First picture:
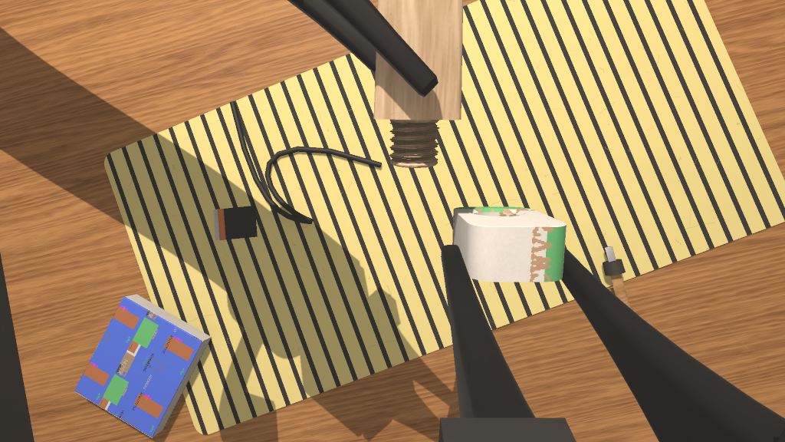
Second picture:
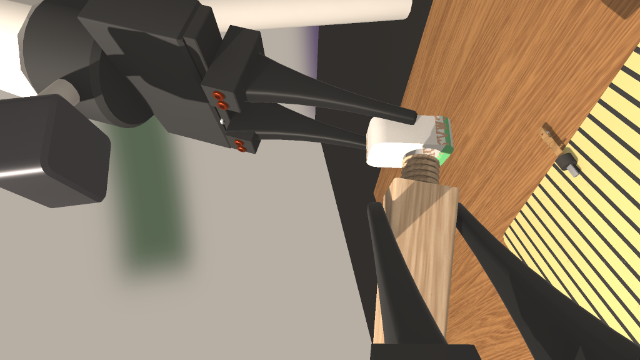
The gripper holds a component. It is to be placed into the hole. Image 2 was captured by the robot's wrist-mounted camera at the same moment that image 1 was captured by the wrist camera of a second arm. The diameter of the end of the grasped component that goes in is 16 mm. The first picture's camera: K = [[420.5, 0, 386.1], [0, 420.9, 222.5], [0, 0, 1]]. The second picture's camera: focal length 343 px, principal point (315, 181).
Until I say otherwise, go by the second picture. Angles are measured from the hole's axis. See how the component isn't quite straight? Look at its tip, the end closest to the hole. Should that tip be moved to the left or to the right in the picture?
Left

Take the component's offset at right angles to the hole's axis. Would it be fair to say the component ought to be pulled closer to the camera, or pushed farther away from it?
pushed

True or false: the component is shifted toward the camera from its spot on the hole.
True
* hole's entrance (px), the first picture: (496, 211)
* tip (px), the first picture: (413, 163)
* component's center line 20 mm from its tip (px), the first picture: (415, 99)
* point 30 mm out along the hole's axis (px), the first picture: (500, 125)
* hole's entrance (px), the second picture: (422, 156)
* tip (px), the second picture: (421, 161)
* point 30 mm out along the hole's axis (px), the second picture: (426, 210)
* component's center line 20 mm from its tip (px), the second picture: (417, 205)
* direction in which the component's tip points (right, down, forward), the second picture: [0.18, -0.92, 0.36]
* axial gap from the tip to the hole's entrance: 17.4 mm
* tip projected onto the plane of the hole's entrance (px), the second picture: (418, 126)
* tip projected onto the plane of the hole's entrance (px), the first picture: (413, 216)
